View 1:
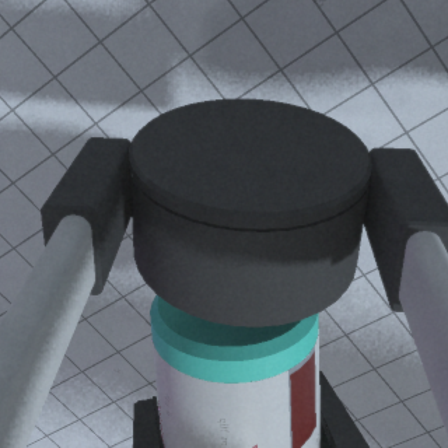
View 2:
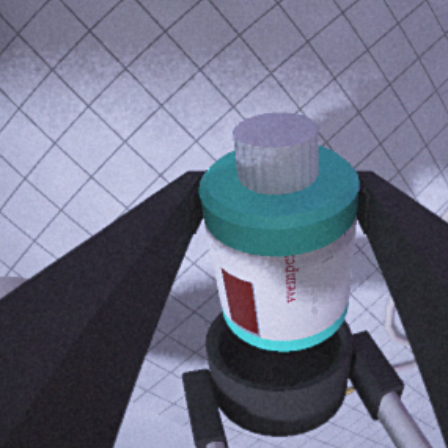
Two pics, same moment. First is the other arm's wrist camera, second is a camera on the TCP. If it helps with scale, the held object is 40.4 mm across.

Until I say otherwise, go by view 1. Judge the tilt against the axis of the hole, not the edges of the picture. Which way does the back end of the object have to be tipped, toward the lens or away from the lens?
Away from the lens
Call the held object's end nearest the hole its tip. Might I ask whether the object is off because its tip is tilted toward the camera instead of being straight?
No
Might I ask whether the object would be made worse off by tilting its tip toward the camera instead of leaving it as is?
No
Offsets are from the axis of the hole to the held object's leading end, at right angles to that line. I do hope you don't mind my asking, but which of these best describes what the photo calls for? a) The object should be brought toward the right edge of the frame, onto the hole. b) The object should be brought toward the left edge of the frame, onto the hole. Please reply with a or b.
a
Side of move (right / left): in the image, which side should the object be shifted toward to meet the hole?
Right
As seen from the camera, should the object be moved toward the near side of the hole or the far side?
far
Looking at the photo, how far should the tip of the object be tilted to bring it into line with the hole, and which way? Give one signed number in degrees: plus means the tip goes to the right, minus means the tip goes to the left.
5°
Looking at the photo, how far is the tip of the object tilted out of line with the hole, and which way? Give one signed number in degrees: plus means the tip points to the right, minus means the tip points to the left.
-5°
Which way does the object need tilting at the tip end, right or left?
Right
